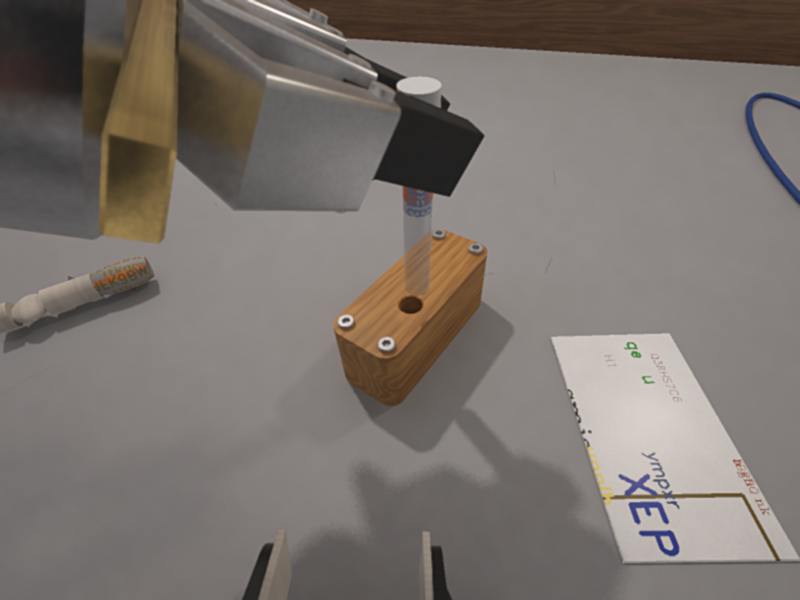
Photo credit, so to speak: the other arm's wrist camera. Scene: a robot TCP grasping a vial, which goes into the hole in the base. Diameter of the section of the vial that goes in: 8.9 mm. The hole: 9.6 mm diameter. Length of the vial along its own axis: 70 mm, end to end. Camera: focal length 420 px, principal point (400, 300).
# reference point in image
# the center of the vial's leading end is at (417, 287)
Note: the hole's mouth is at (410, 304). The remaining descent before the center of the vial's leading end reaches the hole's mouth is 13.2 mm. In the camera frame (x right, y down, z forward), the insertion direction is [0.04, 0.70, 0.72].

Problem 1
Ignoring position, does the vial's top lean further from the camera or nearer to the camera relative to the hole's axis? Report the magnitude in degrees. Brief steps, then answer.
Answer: If it were straight, the vial would be seen about 46° from end-on
It's seen about 44° from end-on
Its top leans 46 - 44 = 2° nearer to the camera, so its tip points further from the camera
Answer: nearer, 2°
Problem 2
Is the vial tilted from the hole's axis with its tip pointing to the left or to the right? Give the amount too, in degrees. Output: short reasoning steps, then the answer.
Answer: Tip at (417, 287)
50 mm back along its center line: (418, 160)
If it were straight, that would be at (414, 158)
The difference has a component of 4.0 px to the right
At about 3.63 px/mm, that's 4.0 / 3.63 = 1.1 mm
Its top leans asin(1.1 / 50) = 1° that way, so its tip points to the left
Answer: left, 1°
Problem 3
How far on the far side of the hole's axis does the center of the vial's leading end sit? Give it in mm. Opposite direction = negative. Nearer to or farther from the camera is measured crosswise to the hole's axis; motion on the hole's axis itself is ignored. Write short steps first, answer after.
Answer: Tip at (417, 287), hole at (410, 304)
Gap along the axis ≈ 13.2 mm
Pushed straight in, it lands at (417, 312)
Its miss has a component of 8.2 px nearer to the camera
Scale that way ≈ 1.88 px/mm
Offset = 8.2 / 1.88 = 4.4 mm
Answer: -4.4
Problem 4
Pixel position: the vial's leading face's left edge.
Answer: (406, 287)
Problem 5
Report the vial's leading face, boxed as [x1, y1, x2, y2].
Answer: [406, 280, 428, 295]
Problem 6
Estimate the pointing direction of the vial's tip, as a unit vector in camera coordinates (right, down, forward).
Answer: [0.02, 0.68, 0.73]
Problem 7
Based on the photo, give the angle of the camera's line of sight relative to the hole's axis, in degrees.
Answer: 43°
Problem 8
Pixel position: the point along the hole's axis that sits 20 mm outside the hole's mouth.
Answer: (409, 266)
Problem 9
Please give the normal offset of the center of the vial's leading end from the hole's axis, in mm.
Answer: 5.0 mm
